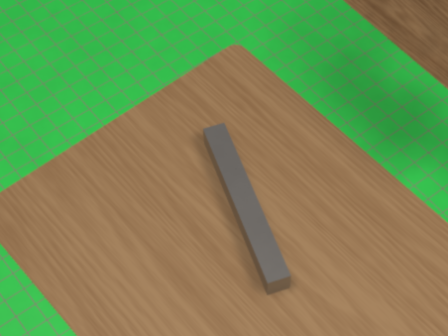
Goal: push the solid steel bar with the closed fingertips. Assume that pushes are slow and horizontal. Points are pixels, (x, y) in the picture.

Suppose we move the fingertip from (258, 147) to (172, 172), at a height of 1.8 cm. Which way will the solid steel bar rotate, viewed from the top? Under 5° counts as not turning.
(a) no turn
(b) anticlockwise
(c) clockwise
b

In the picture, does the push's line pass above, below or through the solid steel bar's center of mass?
Above it

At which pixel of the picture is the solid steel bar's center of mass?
(244, 205)

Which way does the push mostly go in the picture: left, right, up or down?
left
